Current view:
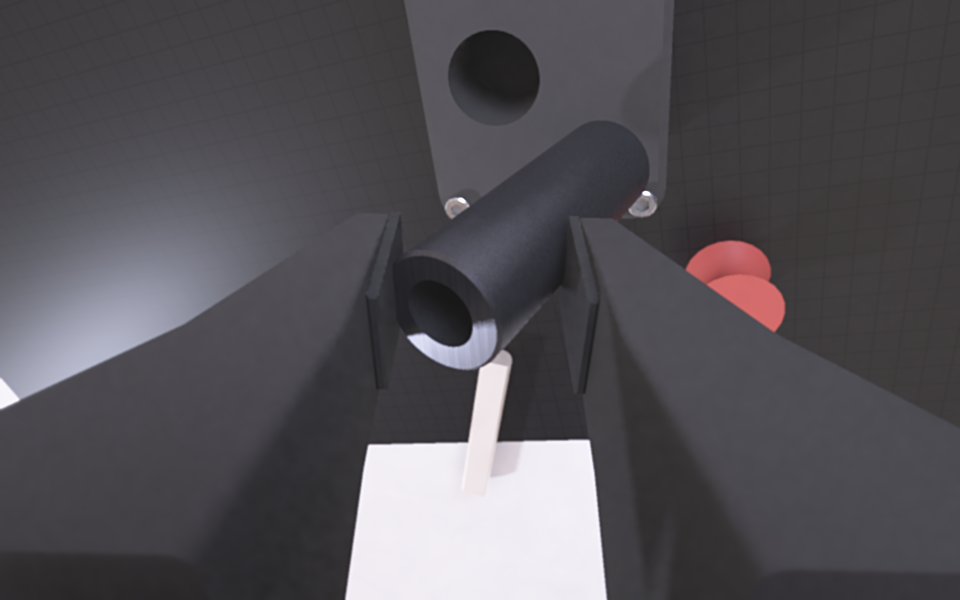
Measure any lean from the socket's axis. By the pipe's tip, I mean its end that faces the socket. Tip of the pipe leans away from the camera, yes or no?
No

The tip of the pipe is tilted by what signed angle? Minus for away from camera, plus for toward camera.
+5°

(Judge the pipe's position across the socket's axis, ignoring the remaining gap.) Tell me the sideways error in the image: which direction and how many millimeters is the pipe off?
Right, 29 mm

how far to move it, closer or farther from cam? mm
closer, 7 mm

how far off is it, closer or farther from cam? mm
farther, 7 mm

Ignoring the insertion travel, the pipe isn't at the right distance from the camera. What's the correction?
Bring it closer to the camera.

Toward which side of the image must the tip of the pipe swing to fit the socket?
Left
